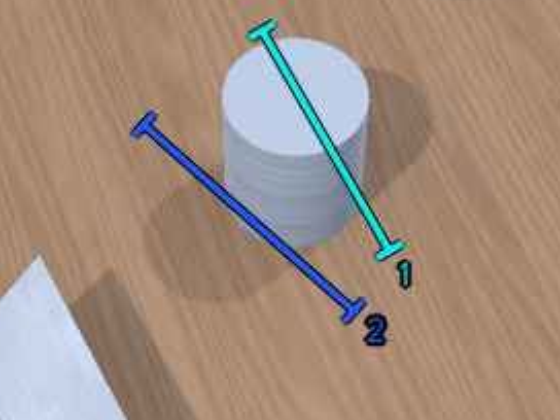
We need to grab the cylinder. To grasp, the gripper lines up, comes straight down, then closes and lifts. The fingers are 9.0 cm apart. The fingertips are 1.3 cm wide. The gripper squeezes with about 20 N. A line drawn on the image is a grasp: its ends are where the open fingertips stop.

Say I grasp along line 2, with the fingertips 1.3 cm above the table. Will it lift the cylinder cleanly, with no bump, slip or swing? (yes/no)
no
